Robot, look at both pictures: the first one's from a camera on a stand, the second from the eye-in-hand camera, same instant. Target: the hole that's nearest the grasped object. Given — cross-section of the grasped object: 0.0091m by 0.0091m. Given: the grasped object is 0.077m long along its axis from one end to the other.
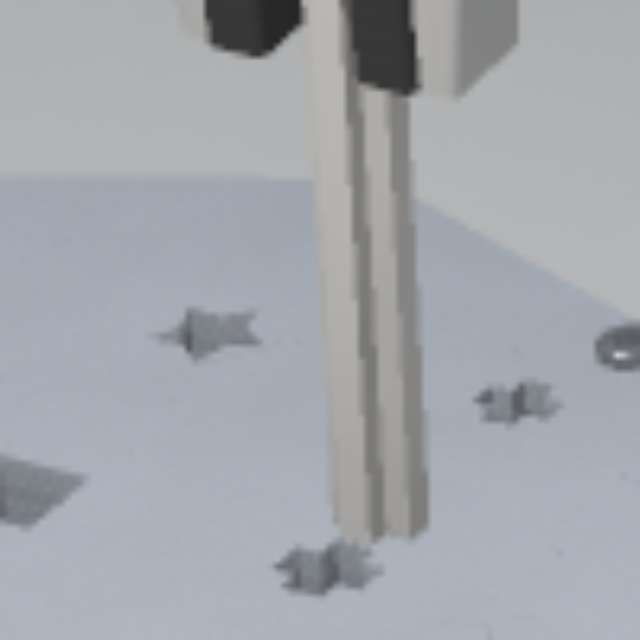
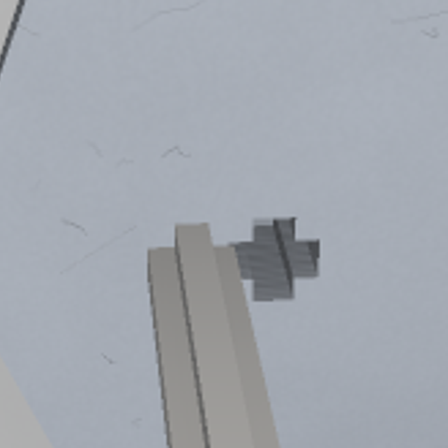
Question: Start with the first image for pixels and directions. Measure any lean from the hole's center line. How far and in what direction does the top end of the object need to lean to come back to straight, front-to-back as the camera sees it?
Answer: 5.5° toward the camera
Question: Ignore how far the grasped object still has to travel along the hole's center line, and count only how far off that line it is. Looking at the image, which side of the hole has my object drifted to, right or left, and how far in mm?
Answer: Right, 5.5 mm
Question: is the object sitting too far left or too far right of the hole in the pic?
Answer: too far right
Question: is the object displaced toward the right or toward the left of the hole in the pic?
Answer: toward the right
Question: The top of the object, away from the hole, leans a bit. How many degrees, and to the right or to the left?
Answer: 1.7° to the right
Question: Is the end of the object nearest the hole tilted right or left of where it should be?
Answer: left
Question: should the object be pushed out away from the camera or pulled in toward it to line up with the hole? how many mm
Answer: pushed out away from the camera, 9.6 mm
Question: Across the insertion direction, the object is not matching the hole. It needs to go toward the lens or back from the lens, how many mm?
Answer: Back from the lens, 9.6 mm.
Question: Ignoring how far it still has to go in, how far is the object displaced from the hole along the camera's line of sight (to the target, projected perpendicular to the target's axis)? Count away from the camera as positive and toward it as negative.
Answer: -9.6 mm
